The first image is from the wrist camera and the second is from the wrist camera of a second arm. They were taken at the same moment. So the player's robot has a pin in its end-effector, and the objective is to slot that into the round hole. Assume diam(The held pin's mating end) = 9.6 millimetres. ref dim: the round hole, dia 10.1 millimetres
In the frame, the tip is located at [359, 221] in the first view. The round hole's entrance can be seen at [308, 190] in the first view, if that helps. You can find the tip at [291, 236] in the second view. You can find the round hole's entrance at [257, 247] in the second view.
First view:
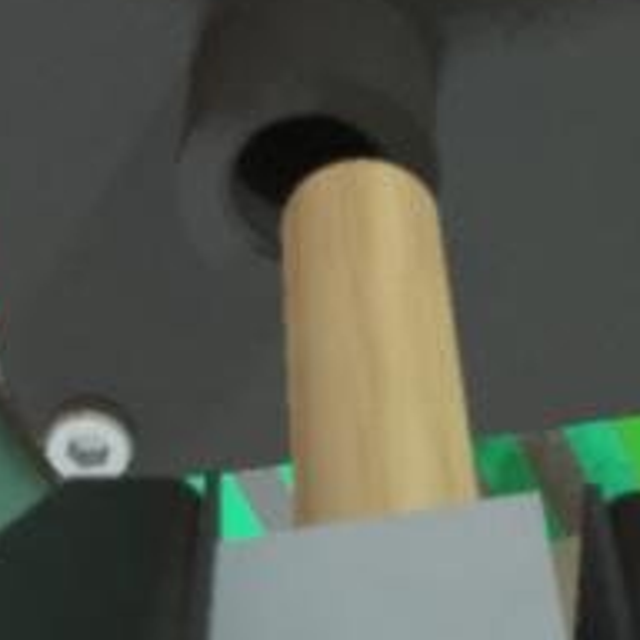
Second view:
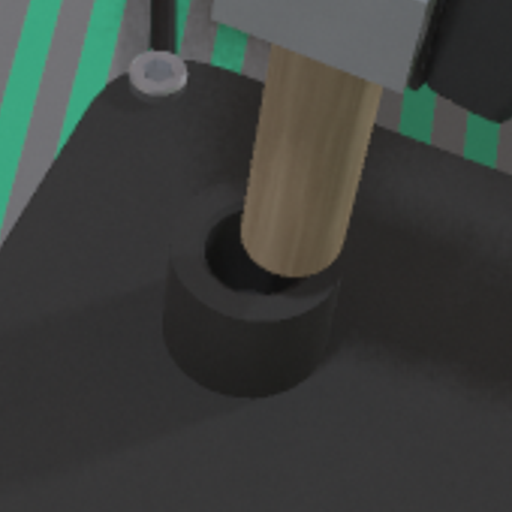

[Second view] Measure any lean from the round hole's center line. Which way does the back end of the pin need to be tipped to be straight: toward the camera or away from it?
The back end needs to be tipped away from the camera.
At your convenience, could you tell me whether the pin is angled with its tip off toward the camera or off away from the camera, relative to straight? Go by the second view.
Away
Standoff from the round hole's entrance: 4.4 mm
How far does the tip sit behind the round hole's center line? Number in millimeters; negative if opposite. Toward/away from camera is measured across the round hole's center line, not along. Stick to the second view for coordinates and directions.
-1.1
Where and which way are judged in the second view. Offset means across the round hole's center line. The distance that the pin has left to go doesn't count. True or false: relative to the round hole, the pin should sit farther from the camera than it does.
True
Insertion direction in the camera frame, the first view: [0.04, -0.50, 0.86]
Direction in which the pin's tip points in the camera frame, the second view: [-0.01, 0.50, 0.87]
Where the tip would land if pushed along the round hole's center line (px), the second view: [286, 262]
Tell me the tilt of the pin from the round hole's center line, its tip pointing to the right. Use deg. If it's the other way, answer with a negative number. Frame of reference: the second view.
-1
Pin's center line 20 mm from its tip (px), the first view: [378, 421]
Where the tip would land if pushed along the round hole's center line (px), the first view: [359, 187]
